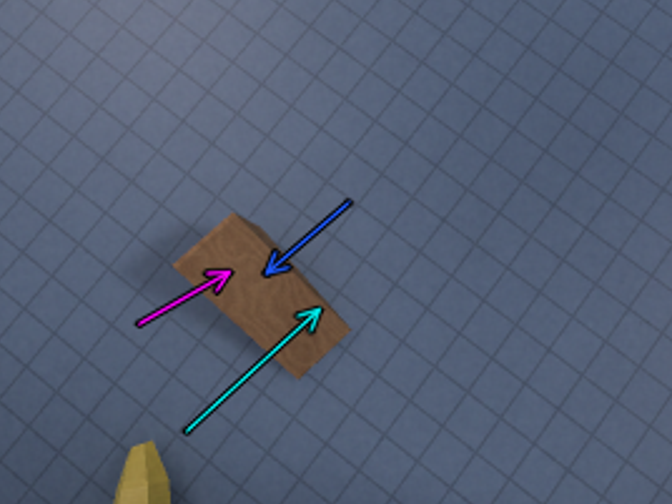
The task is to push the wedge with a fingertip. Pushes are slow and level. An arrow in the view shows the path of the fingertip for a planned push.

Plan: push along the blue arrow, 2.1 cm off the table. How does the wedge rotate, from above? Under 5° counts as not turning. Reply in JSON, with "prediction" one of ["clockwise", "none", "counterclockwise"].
{"prediction": "none"}
